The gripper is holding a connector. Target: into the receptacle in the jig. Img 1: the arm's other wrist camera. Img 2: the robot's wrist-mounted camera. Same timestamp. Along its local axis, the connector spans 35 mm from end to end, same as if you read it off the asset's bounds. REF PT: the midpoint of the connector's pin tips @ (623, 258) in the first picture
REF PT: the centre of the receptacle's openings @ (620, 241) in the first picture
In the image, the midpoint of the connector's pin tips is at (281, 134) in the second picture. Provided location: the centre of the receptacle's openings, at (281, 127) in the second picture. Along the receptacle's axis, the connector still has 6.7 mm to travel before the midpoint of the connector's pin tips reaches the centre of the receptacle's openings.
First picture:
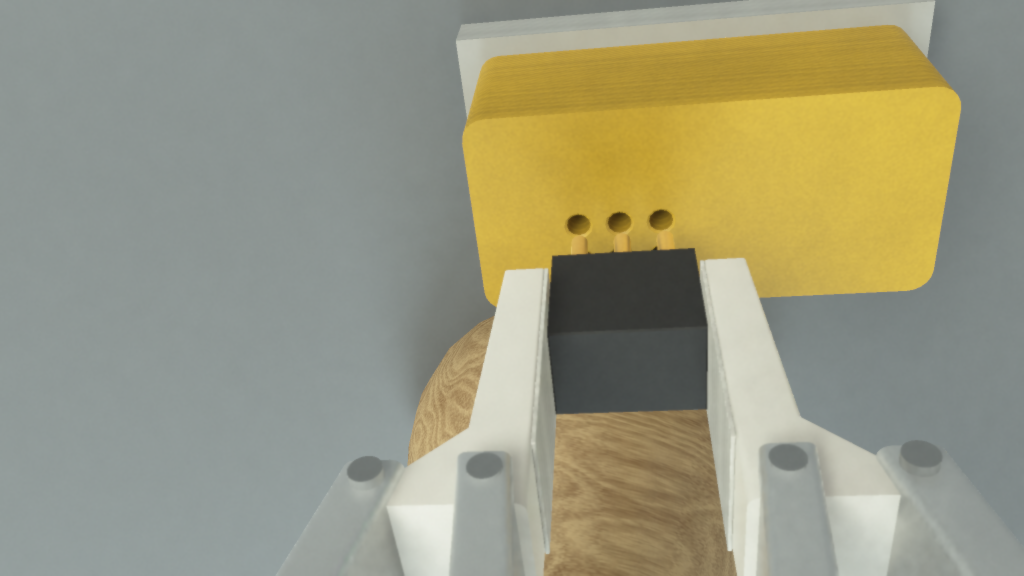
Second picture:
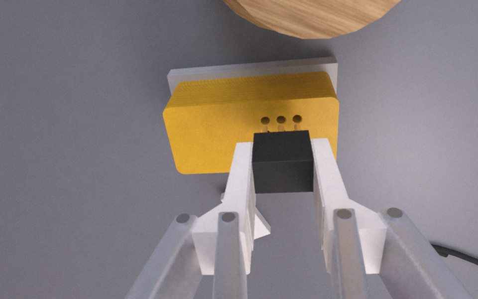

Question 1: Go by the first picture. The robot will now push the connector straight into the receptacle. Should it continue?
Yes. It's lined up and straight, so guide it straight in.
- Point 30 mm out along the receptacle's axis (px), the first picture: (624, 332)
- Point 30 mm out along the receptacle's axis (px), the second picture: (283, 161)
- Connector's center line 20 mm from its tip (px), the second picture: (282, 157)
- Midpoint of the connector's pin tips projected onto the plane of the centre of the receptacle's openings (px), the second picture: (280, 127)
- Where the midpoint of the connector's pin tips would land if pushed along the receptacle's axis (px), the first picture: (622, 240)
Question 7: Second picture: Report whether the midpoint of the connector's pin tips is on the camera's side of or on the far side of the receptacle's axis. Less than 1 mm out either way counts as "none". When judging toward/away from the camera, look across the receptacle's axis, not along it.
none
